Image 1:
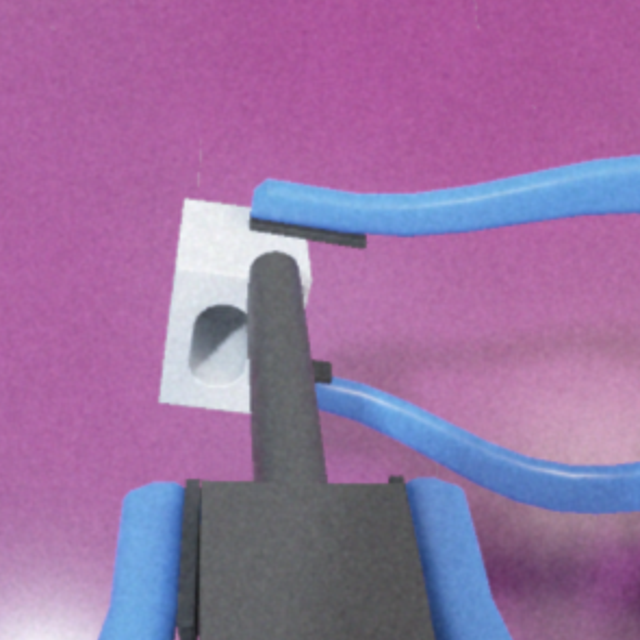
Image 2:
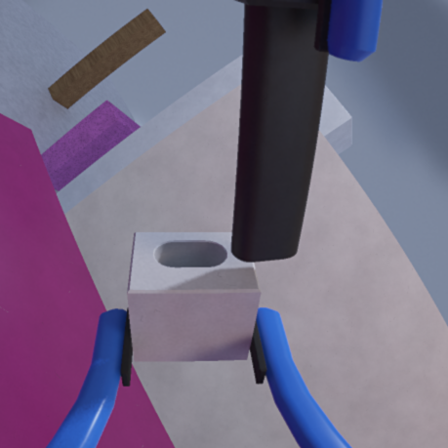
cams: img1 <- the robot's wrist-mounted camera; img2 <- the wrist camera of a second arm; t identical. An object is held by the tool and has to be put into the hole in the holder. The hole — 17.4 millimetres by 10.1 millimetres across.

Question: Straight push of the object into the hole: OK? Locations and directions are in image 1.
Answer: No. Turn the object 6° clockwise, as seen from its rear end. Shift the object 9 mm to the left and 15 mm away from the viewer. Then guide it straight in.

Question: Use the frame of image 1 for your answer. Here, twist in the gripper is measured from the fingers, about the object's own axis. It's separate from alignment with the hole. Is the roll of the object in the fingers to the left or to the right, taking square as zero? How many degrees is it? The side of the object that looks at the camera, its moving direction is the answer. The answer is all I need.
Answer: 4° right

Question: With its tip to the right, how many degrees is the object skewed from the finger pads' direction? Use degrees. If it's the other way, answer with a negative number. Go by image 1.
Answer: -1

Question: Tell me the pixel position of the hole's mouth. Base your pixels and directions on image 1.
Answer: [220, 347]

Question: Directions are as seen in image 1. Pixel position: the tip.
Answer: [272, 288]

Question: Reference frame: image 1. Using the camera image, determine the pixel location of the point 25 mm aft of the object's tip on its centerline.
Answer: [280, 387]

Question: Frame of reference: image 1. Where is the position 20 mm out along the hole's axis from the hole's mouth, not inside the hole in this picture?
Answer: [217, 420]

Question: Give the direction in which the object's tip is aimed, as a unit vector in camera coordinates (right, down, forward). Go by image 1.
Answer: [-0.05, -0.59, 0.81]

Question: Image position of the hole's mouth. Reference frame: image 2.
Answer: [190, 253]

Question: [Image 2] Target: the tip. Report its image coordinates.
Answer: [264, 252]

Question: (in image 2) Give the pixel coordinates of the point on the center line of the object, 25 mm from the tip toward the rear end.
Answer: [277, 150]

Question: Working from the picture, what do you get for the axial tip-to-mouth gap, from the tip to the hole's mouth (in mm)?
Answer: 5

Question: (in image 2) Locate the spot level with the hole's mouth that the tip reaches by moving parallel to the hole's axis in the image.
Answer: [261, 269]

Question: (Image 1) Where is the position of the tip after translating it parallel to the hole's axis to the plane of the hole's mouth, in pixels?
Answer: [271, 272]
